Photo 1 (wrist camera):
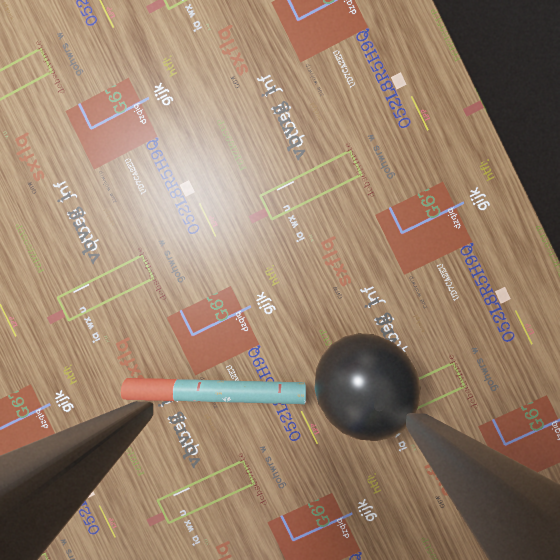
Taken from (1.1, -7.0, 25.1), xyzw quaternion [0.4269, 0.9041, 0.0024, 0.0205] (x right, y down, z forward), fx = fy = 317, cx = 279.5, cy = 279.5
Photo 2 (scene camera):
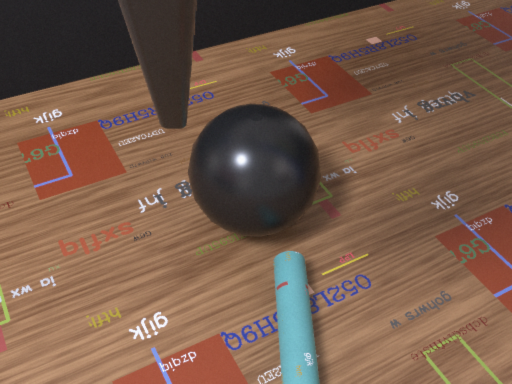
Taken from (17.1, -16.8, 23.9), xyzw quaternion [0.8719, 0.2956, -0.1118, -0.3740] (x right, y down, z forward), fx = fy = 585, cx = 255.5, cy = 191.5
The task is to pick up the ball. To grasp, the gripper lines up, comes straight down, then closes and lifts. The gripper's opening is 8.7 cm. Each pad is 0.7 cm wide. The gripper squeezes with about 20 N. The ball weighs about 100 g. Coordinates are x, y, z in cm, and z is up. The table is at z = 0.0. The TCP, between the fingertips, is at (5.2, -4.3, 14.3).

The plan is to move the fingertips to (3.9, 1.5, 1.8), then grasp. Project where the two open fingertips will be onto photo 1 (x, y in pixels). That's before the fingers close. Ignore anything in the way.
(298, 373) and (417, 378)

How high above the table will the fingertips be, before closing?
1.8 cm

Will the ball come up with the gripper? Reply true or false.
true

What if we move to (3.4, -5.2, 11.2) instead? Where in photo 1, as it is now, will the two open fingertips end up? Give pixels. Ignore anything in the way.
(192, 335) and (390, 342)

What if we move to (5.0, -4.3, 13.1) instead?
(169, 392) and (398, 402)
